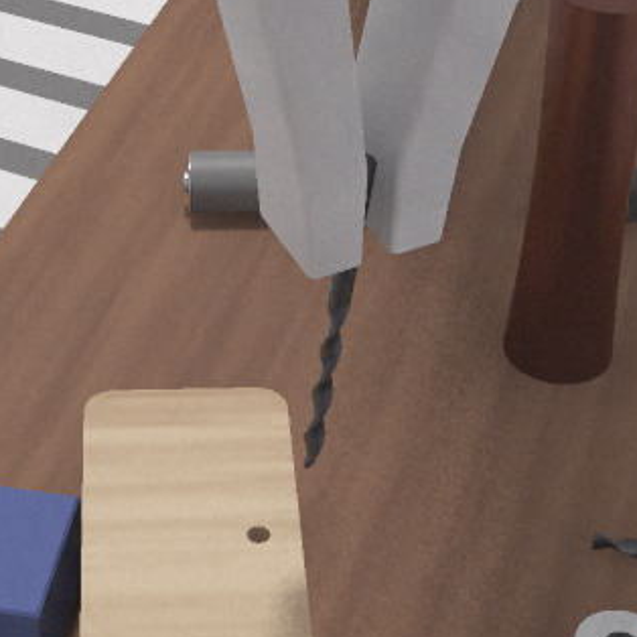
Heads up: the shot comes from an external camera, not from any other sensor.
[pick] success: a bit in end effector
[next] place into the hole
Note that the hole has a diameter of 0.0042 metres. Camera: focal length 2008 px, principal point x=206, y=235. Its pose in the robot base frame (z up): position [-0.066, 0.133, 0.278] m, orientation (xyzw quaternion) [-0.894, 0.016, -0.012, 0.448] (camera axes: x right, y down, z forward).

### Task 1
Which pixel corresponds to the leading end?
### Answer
x=309, y=462

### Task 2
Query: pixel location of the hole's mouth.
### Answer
x=258, y=534

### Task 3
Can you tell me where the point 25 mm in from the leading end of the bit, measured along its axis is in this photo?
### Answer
x=330, y=346

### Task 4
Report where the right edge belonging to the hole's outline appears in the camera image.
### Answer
x=270, y=535

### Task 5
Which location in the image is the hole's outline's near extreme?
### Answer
x=258, y=543

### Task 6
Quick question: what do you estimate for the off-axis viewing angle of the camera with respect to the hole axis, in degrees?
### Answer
44.8

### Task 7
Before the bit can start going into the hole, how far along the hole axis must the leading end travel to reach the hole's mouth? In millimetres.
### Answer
14.9 mm

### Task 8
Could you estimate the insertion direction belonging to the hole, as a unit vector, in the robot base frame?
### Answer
[0.00, 0.00, -1.00]

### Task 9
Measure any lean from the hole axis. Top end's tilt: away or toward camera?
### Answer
away

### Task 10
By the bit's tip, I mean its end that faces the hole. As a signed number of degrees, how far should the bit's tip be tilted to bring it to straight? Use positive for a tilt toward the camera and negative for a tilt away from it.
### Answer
-3.7°

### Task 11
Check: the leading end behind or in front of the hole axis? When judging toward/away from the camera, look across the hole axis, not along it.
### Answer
Behind

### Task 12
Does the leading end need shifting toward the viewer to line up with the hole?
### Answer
Yes

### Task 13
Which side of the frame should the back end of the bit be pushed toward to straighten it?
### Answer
Left

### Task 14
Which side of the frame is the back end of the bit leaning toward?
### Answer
Right

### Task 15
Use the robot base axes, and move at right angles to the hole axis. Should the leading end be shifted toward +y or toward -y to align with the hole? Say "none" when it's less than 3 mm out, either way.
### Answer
none

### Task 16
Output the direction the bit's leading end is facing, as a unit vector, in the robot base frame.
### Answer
[-0.11, -0.05, -0.99]
